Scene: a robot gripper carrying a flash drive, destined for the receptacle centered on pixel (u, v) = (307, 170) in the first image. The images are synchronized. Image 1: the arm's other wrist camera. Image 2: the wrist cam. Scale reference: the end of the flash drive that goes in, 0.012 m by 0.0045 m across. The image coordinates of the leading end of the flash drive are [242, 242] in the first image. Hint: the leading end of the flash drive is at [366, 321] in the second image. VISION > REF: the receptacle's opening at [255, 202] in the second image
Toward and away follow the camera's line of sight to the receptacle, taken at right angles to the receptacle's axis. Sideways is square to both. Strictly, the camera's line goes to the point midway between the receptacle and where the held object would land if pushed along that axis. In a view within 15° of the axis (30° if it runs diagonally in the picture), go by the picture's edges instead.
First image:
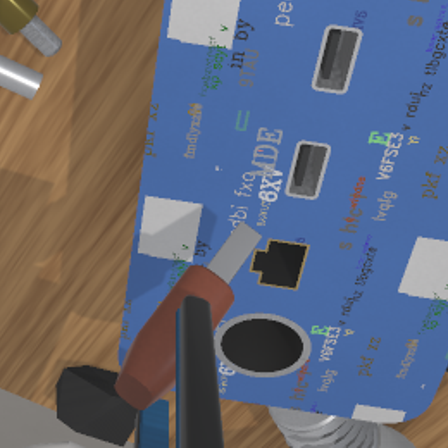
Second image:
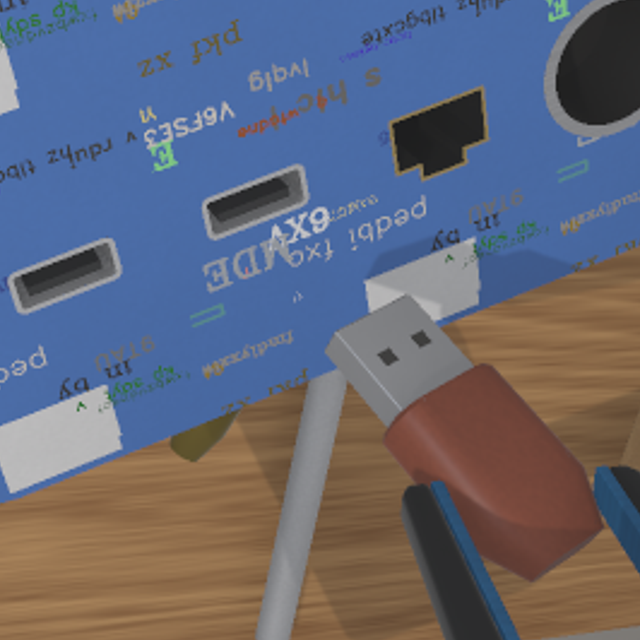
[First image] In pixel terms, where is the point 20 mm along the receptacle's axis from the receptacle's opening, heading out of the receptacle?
[310, 249]
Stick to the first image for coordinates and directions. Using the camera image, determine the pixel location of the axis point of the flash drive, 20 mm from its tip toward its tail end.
[179, 328]
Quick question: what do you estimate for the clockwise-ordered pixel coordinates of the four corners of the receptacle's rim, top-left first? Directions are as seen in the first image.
[300, 143], [327, 147], [314, 197], [288, 193]
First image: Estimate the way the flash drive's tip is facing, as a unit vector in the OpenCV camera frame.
[0.55, -0.57, 0.61]
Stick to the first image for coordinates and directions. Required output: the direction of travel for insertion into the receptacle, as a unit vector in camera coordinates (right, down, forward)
[0.09, -0.55, 0.83]
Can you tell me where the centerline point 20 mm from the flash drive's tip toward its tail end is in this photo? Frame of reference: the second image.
[483, 457]
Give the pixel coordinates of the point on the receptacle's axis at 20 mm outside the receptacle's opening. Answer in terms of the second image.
[330, 285]
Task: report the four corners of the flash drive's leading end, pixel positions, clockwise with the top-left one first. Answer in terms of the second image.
[334, 330], [409, 291], [396, 313], [322, 351]
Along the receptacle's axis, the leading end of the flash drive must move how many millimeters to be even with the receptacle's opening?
15 mm
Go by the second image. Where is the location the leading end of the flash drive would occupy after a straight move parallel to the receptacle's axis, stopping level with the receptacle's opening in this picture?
[308, 257]
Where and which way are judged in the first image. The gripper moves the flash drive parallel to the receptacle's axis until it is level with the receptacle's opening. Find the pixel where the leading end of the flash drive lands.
[244, 183]
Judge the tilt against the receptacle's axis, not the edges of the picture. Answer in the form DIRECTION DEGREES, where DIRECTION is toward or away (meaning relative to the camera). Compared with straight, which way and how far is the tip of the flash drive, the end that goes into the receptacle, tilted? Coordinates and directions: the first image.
toward 7
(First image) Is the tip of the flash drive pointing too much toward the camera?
Yes
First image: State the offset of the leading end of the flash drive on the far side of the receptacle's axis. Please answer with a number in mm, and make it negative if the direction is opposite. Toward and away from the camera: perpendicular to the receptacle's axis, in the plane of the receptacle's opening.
3
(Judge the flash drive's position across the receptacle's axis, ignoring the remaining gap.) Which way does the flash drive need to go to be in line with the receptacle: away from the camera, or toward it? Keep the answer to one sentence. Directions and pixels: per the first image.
It needs to go toward the camera.
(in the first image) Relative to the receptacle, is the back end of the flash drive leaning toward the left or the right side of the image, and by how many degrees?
Toward the left side, 29 degrees
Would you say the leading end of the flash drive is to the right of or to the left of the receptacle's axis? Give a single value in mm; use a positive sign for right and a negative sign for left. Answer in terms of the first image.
-12
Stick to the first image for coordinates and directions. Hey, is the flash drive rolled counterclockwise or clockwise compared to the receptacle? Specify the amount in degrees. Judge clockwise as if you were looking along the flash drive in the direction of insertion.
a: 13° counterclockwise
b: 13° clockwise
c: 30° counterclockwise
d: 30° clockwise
b
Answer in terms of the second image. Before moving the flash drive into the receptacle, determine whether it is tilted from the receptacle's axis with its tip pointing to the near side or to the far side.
Near side
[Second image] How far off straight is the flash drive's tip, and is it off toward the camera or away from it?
30°, toward the camera
